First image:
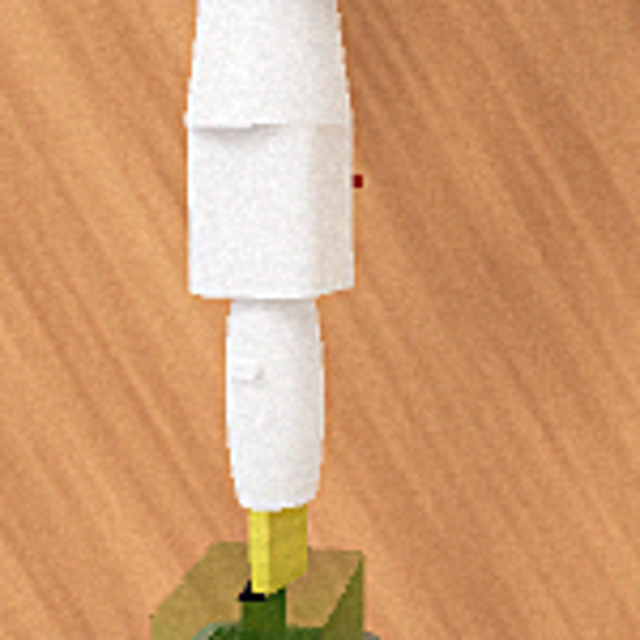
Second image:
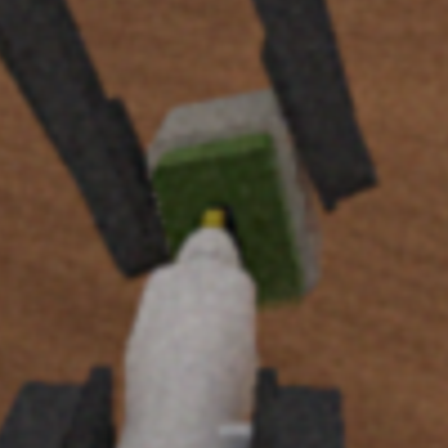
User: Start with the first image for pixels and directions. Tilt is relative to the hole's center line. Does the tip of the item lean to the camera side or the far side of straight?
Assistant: It leans to the camera side, by 3°.

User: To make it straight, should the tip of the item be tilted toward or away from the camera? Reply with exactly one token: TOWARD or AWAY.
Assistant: AWAY

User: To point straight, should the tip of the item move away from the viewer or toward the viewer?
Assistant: away

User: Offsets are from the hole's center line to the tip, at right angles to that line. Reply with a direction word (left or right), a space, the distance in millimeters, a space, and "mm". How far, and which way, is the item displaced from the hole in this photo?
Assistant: right 1 mm
